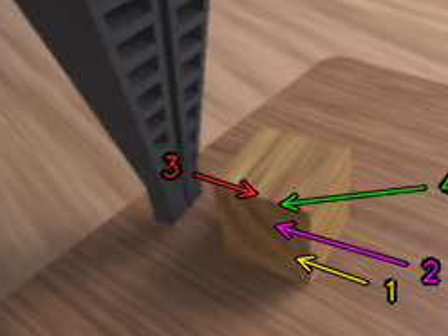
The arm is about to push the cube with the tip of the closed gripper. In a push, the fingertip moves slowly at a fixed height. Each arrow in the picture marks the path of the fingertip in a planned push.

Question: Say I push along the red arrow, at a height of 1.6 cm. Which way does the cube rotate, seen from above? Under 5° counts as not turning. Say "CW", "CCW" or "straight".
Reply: straight
